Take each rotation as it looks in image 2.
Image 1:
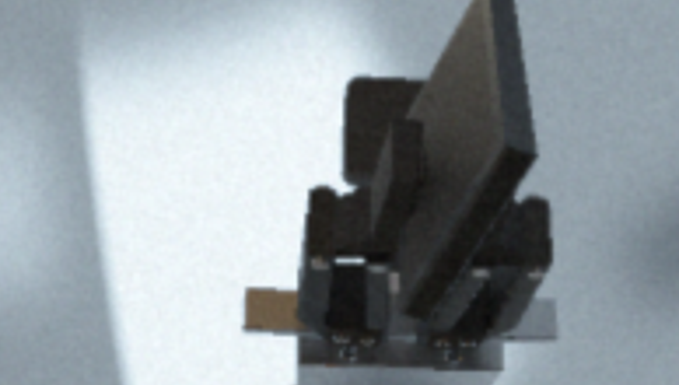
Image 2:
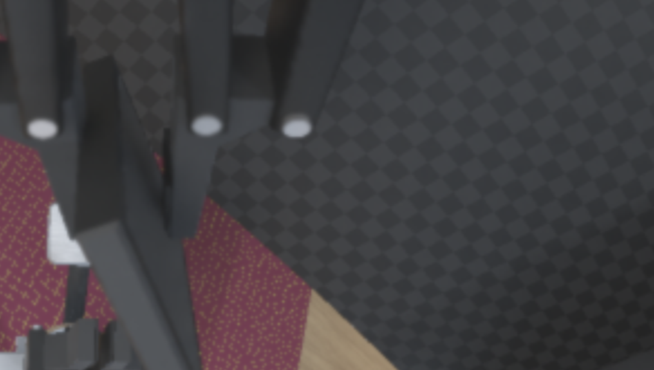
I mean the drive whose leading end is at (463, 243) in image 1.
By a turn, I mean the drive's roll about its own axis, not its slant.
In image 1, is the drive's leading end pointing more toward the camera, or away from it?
Toward
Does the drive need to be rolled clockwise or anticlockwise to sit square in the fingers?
Clockwise
